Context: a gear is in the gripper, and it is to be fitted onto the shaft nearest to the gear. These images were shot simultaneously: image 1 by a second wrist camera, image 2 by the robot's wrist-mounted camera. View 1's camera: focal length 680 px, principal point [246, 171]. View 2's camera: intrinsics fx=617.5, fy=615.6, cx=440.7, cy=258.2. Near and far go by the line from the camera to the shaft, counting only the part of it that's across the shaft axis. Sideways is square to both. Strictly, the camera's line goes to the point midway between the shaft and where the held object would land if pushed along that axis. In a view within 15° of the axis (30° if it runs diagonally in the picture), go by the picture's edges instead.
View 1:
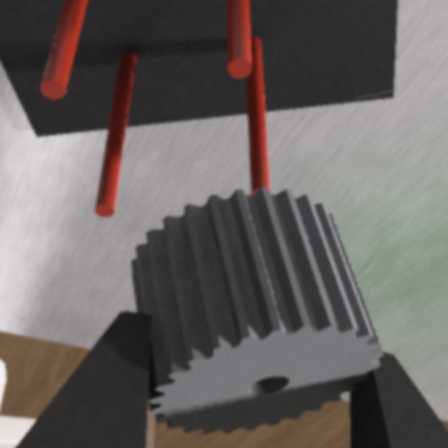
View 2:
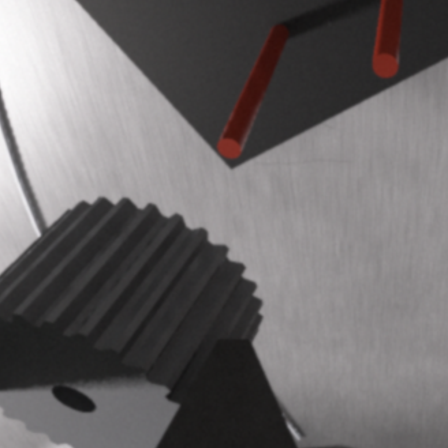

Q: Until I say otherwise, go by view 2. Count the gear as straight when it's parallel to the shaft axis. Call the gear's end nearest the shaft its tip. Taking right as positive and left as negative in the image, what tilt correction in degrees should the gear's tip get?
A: -10°

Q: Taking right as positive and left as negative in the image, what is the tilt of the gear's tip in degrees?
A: 10°

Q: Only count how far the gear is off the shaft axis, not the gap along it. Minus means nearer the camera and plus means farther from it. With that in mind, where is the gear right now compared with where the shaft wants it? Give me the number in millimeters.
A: -3.0 mm

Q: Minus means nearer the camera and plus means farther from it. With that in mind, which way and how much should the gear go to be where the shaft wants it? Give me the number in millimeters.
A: +3.0 mm

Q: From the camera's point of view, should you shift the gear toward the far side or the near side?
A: The far side

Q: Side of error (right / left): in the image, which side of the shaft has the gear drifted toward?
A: Left

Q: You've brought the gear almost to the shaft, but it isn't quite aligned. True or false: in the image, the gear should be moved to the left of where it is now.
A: False

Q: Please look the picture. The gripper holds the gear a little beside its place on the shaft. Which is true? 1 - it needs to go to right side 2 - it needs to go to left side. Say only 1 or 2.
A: 1

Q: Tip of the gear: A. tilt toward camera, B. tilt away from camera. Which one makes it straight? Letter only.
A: B

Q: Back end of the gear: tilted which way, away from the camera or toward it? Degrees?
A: Away from the camera, 7°

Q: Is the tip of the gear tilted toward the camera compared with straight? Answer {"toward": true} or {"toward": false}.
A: {"toward": true}
